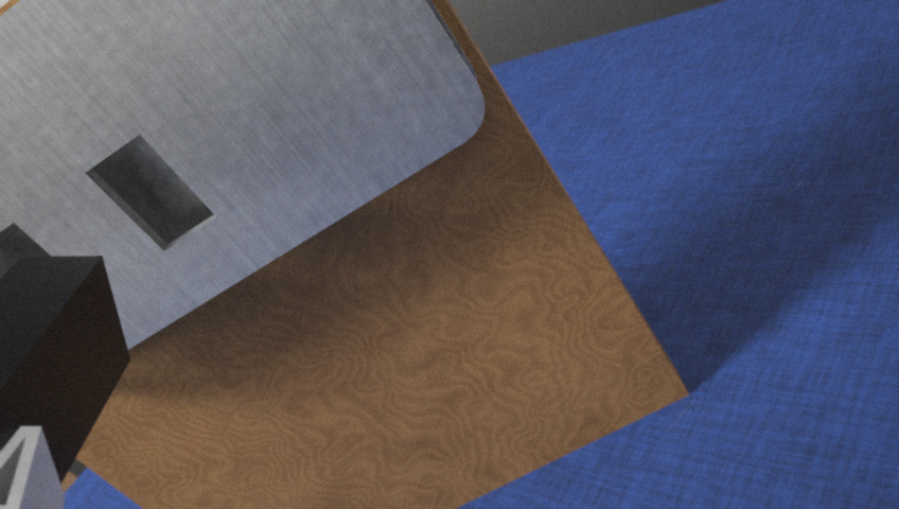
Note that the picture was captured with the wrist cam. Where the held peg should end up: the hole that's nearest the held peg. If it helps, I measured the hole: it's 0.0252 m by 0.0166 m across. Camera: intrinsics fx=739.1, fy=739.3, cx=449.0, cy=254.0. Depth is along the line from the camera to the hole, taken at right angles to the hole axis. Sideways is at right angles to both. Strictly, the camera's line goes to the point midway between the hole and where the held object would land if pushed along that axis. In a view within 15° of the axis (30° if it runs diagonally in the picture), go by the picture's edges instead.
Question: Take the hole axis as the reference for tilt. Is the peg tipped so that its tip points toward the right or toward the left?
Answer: Its tip points toward the right.
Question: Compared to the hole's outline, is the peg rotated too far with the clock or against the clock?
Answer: with
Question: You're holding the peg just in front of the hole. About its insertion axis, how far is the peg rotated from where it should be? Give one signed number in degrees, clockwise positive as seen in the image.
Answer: +32.4°
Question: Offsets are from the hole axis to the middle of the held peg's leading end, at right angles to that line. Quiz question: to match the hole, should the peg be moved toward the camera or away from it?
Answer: Away from it
